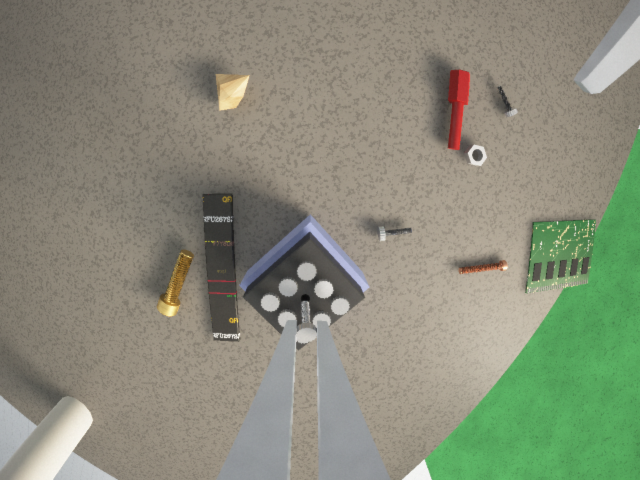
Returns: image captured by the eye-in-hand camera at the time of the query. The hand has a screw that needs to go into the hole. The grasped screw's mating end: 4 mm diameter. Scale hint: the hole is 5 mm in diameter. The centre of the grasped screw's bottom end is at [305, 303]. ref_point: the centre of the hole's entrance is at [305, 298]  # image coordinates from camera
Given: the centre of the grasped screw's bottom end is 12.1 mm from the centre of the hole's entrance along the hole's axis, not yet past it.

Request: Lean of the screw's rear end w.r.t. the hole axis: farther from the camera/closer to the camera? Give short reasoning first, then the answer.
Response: Leading end at [305, 303]
20 mm back along its center line: [306, 332]
If it were straight, that would be at [304, 321]
The difference has a component of 11.8 px farther from the camera
At about 1.94 px/mm, that's 11.8 / 1.94 = 6.1 mm
Its rear end leans asin(6.1 / 20) = 18° that way, so its leading end points closer to the camera
Answer: Farther
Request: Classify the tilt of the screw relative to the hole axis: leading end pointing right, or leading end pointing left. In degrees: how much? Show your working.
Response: Leading end at [305, 303]
20 mm back along its center line: [306, 332]
If it were straight, that would be at [304, 321]
The difference has a component of 2.6 px right
At about 2.22 px/mm, that's 2.6 / 2.22 = 1.2 mm
Its rear end leans asin(1.2 / 20) = 3° that way, so its leading end points left
Answer: Left, 3 deg
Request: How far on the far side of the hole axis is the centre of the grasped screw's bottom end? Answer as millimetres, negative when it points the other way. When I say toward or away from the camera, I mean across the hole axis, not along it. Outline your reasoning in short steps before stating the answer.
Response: Leading end at [305, 303], hole at [305, 298]
Gap along the axis ≈ 12.1 mm
Pushed straight in, it lands at [305, 294]
Its miss has a component of 3.9 px closer to the camera
Scale that way ≈ 1.72 px/mm
Offset = 3.9 / 1.72 = 2.3 mm
Answer: -2.3
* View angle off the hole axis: 23 deg
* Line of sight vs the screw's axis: 41 deg
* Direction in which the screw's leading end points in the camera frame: [-0.06, -0.50, 0.86]
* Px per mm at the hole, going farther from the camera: 1.7
